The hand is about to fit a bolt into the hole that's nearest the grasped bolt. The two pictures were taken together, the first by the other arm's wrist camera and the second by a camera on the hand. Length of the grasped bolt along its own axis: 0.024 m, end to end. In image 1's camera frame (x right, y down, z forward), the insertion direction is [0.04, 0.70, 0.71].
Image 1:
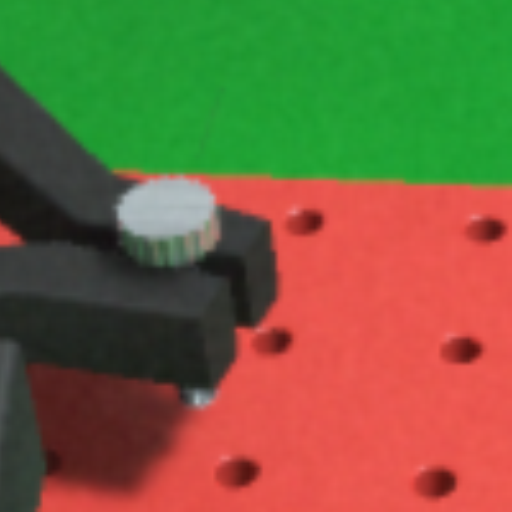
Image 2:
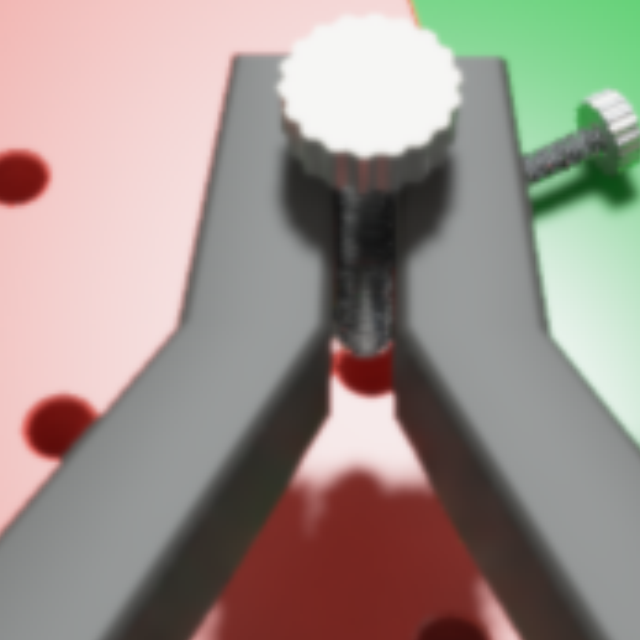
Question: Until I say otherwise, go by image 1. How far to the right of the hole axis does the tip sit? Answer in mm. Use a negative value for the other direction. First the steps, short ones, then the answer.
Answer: Tip at (198, 396), hole at (235, 471)
Gap along the axis ≈ 9.0 mm
Pushed straight in, it lands at (209, 460)
Its miss has a component of 24.1 px to the left
Scale that way ≈ 9.7 px/mm
Offset = 24.1 / 9.7 = 2.5 mm
Final answer: -2.5
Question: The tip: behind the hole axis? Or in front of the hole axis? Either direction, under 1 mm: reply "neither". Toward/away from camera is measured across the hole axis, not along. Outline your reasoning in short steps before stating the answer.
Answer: Image 1: tip at (198, 396), hole at (235, 471)
Image 2: tip at (364, 331), hole at (371, 365)
Let g be the gap along the axis, d the offset away from image 1's camera, and s the offset to the right in image 1
s ≈ -2.5 mm
In image 1 it looks 8.1 mm out along the axis: 0.73 g + 0.68 d = 8.1
In image 2 it looks 2.1 mm out along the axis: 0.54 g - 0.45 d + 0.71 s = 2.1
Solving: g = 9.0 mm, d = 2.2 mm
Final answer: behind
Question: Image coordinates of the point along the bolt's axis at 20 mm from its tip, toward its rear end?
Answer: (171, 241)
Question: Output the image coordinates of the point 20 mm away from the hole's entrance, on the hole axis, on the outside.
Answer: (212, 323)
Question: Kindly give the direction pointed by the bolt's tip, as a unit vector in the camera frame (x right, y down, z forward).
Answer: [0.05, 0.70, 0.71]
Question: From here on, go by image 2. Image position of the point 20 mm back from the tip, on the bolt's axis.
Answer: (368, 131)
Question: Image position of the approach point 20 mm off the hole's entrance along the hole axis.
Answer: (376, 181)
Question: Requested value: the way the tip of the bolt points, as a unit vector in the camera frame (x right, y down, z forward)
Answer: [-0.01, 0.58, 0.81]
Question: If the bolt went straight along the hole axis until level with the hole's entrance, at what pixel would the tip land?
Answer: (362, 408)
